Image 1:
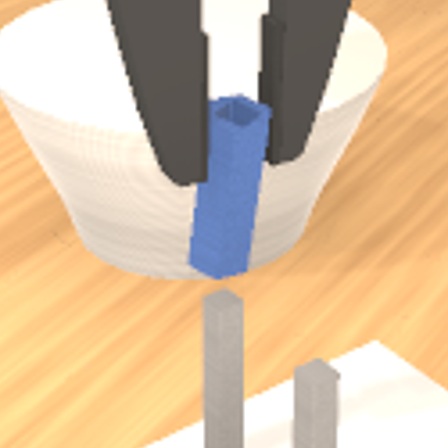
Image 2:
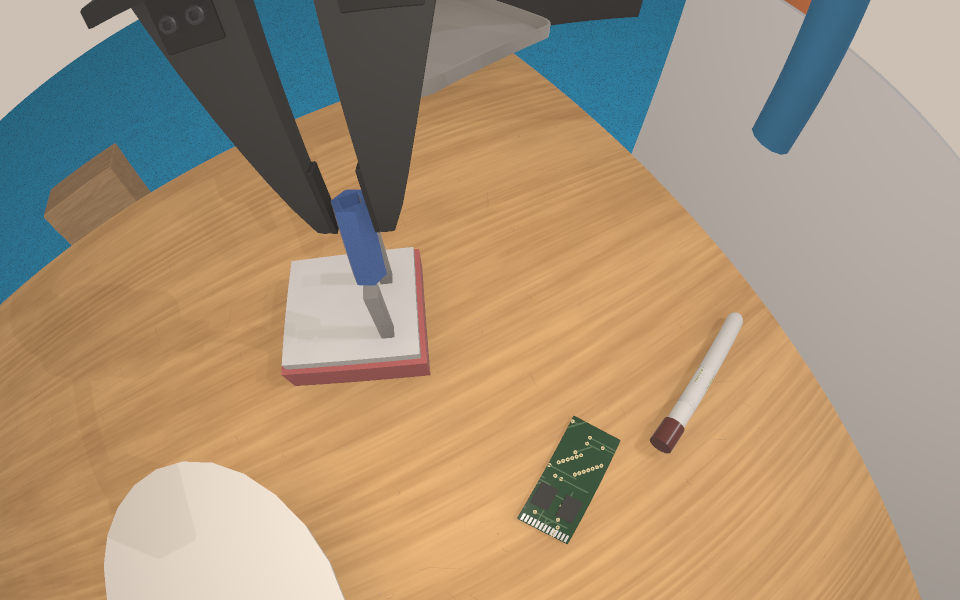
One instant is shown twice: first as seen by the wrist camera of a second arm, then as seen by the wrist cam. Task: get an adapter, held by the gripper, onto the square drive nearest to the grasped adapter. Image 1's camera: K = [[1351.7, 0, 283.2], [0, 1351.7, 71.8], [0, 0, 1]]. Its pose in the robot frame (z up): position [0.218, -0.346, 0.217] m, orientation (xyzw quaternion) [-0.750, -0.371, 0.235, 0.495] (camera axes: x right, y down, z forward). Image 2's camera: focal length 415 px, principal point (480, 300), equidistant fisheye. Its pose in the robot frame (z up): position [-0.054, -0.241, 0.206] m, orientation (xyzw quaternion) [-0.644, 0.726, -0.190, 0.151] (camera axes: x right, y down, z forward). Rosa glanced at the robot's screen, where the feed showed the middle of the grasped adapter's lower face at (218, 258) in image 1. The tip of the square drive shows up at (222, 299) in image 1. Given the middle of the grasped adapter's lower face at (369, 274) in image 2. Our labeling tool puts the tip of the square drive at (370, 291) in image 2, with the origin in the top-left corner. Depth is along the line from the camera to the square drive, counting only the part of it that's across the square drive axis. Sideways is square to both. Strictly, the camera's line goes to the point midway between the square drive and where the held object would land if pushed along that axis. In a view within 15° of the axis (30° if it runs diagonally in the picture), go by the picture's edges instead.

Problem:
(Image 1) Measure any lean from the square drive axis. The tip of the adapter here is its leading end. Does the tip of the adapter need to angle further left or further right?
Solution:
Further right
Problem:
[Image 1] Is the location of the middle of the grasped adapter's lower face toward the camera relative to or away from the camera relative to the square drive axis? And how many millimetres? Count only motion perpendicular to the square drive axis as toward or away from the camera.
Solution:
toward, 2.2 mm
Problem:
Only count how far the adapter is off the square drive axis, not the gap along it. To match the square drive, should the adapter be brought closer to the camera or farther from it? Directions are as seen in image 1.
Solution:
Farther
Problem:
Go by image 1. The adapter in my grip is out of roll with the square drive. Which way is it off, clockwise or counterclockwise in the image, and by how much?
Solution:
Counterclockwise, by 20°.
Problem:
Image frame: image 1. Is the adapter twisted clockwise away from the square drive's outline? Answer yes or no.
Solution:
No
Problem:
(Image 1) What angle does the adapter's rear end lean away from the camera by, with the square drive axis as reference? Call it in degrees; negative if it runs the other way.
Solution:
-9
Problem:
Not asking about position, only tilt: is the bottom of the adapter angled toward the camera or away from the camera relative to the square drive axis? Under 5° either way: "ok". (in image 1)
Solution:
away
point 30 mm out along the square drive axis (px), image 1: (222, 167)
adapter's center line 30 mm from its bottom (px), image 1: (235, 135)
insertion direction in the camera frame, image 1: [-0.01, 0.92, 0.40]
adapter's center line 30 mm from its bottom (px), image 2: (352, 212)
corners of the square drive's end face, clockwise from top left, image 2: (363, 285), (378, 284), (378, 297), (362, 299)
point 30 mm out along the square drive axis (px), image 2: (353, 248)
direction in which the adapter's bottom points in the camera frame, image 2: [0.00, 0.63, 0.78]
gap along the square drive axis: 10.8 mm
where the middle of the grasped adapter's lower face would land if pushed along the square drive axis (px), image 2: (375, 288)
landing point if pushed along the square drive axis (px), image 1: (218, 305)
